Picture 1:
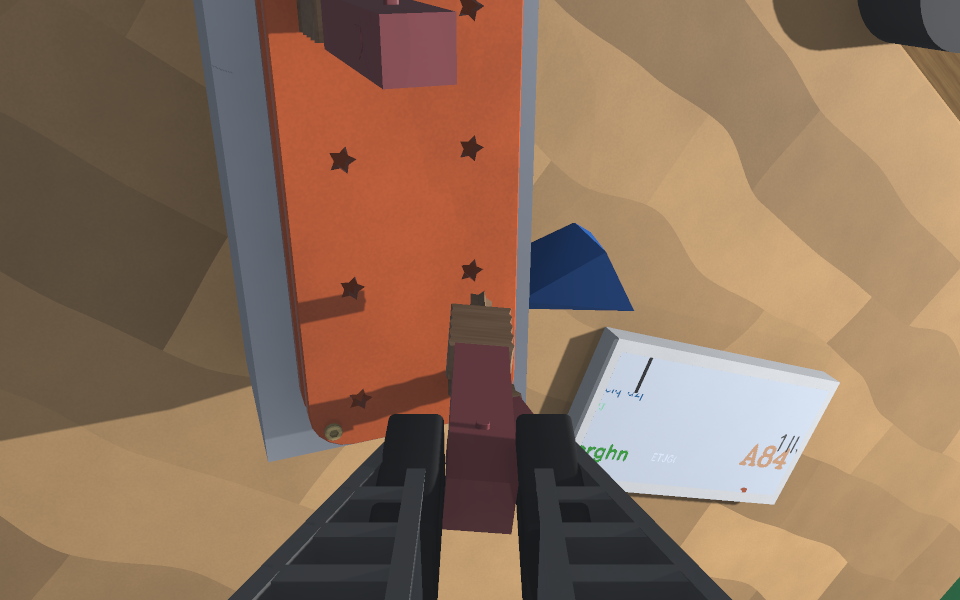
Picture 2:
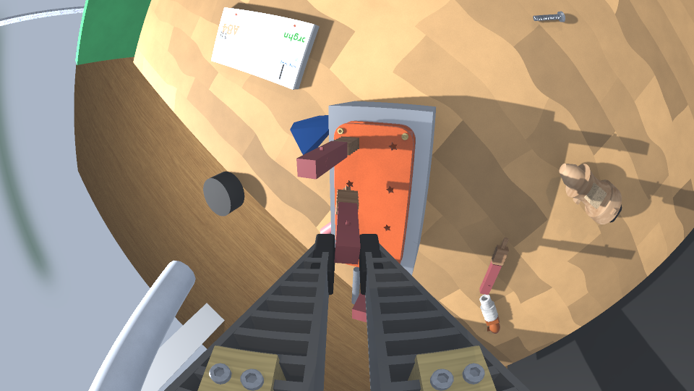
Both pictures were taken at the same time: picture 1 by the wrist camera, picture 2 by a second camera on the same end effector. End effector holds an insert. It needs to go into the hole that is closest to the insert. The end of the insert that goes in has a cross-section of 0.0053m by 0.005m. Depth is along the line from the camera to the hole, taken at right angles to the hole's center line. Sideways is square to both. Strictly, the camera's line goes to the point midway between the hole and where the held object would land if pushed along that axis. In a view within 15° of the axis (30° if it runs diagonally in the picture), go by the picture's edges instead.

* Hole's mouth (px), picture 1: [471, 271]
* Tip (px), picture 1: [479, 300]
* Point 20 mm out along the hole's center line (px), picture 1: [502, 304]
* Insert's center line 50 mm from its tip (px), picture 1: [479, 423]
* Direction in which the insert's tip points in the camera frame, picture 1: [0.00, -0.42, 0.91]
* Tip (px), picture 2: [347, 188]
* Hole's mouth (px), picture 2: [350, 184]
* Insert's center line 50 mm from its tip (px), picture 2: [347, 228]
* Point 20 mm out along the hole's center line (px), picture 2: [339, 194]
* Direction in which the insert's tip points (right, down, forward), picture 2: [0.00, -0.42, 0.91]
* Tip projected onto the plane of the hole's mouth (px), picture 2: [353, 182]
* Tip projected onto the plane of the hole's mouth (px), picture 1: [461, 279]
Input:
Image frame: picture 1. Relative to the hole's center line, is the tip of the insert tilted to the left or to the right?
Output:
Right
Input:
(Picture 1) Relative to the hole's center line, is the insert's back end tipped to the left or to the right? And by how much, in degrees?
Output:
Left, 16°
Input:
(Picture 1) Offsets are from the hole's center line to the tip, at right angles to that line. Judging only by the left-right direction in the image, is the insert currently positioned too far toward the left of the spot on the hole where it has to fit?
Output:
Yes
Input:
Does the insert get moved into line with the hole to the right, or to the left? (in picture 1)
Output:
right
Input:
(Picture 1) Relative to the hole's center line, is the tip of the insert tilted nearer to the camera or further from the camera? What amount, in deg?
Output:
Further, 14°
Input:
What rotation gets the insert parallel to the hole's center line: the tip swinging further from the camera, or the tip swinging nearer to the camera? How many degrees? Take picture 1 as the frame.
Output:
Nearer, 14°
